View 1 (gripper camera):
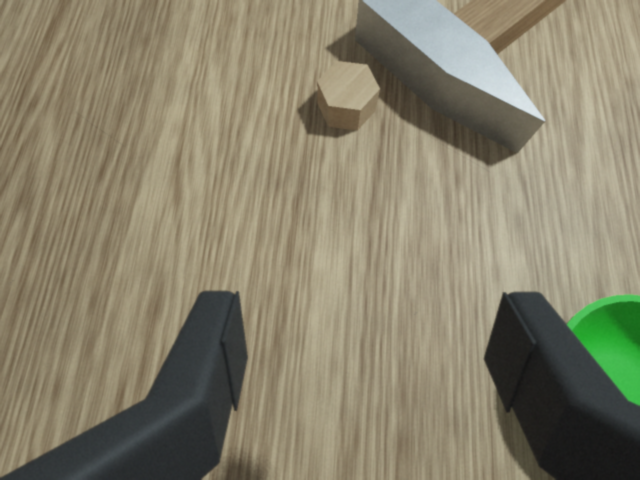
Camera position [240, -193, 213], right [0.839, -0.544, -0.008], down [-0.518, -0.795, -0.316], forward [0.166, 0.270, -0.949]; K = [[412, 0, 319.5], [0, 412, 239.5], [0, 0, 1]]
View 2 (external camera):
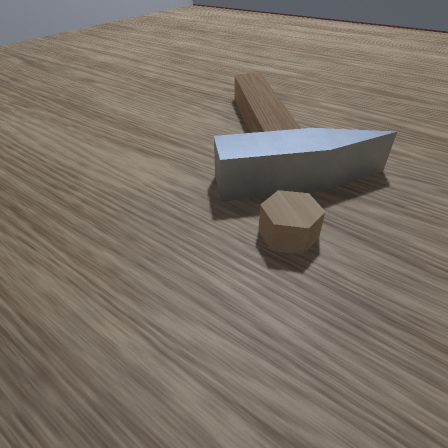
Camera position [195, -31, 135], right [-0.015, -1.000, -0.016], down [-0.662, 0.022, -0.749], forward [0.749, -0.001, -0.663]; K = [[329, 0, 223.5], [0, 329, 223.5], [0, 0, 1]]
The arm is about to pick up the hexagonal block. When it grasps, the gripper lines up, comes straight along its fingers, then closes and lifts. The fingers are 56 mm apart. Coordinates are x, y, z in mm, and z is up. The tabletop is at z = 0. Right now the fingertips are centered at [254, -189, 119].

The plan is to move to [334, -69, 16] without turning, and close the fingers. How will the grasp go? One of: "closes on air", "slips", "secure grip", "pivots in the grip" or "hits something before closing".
secure grip

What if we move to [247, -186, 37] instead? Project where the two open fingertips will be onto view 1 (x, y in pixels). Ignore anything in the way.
[261, 351] and [396, 352]

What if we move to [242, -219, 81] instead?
[283, 451] and [478, 453]

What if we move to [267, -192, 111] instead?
[301, 309] and [528, 310]

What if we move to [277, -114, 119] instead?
[184, 56] and [381, 55]
